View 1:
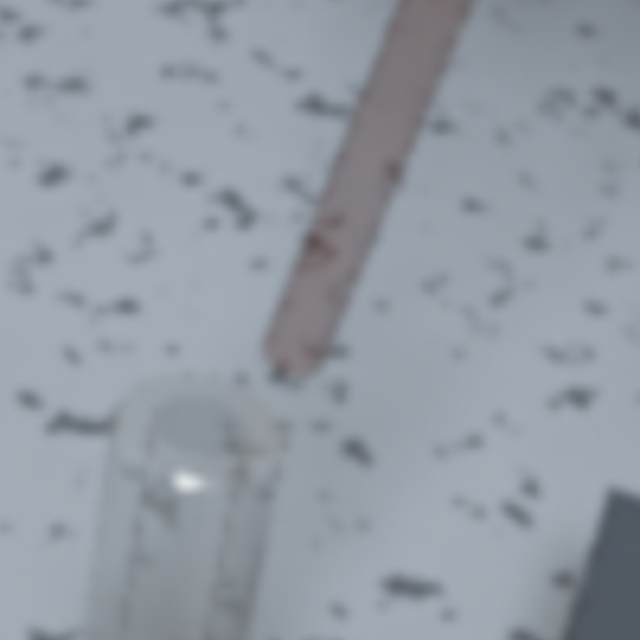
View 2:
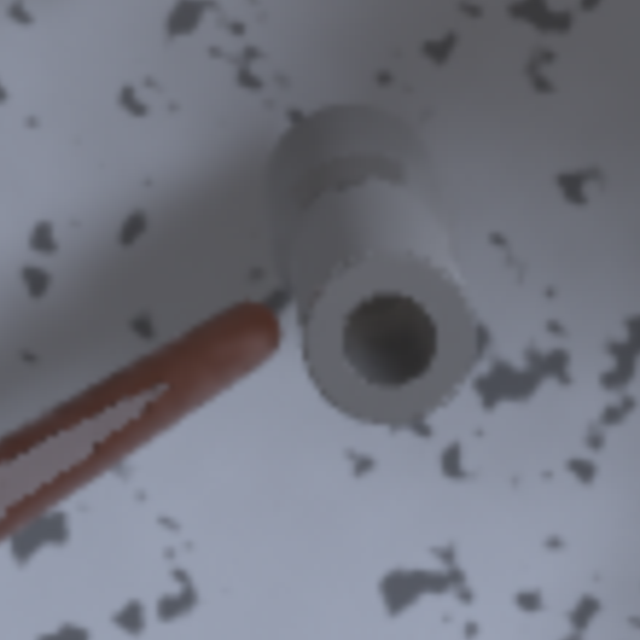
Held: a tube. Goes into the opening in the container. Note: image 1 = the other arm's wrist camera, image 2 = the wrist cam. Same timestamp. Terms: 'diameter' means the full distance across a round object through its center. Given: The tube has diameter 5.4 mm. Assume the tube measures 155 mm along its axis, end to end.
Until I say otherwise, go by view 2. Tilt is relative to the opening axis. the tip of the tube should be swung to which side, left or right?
left
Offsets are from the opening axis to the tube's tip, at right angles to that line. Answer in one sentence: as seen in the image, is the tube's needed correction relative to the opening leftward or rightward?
Its needed correction is rightward.
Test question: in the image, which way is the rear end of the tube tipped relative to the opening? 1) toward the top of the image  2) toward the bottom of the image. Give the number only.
1
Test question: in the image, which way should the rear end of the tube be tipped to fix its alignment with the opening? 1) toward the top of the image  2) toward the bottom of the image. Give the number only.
2
